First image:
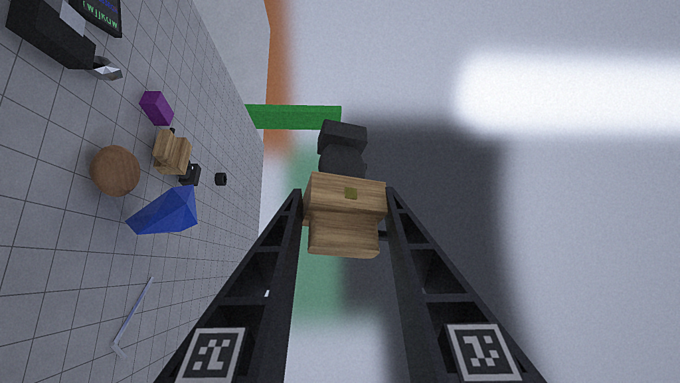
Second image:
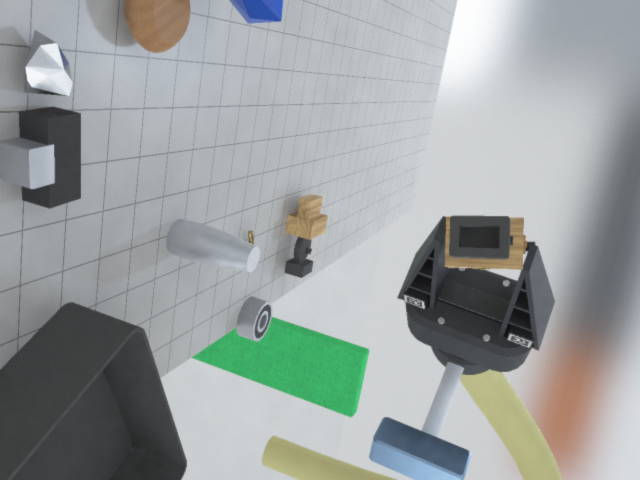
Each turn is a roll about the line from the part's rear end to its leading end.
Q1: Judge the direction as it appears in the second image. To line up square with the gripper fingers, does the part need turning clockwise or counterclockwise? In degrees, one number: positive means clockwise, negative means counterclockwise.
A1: 17
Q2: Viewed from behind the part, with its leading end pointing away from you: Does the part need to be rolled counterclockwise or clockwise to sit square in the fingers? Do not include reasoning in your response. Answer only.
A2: counterclockwise
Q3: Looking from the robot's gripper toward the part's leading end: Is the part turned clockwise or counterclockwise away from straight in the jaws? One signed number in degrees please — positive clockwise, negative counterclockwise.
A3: 17
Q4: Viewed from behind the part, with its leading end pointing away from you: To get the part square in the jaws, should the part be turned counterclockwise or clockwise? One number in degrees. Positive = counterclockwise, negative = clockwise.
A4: 17
